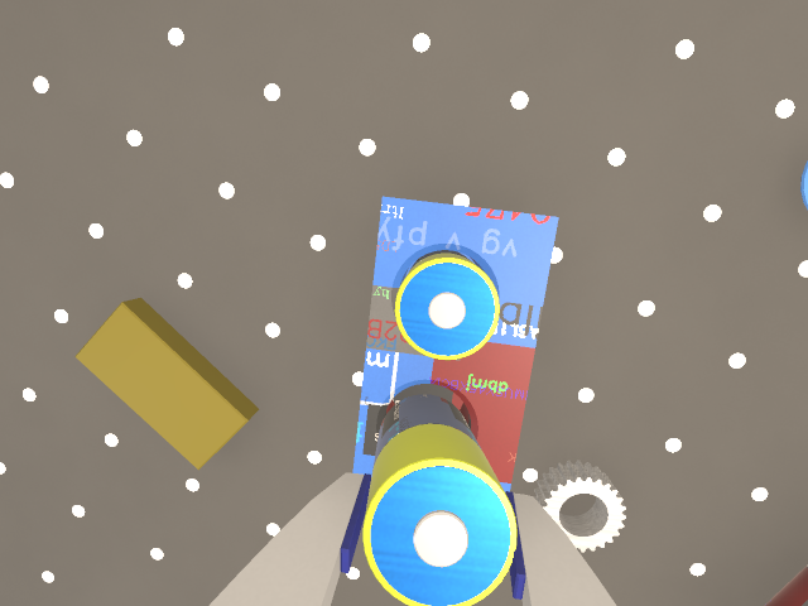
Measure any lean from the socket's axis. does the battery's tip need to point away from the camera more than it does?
no

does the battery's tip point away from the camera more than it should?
yes

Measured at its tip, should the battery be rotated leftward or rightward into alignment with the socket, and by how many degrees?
Rightward, 4°

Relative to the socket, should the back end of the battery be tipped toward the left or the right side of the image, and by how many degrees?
Toward the left side, 4 degrees

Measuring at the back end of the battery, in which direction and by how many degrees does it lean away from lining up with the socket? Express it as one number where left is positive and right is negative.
-4°

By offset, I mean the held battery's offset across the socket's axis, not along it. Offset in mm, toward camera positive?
1.9 mm

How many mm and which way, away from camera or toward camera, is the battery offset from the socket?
1.9 mm toward the camera.

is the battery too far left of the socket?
yes

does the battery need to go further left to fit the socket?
no

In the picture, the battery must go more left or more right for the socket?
More right
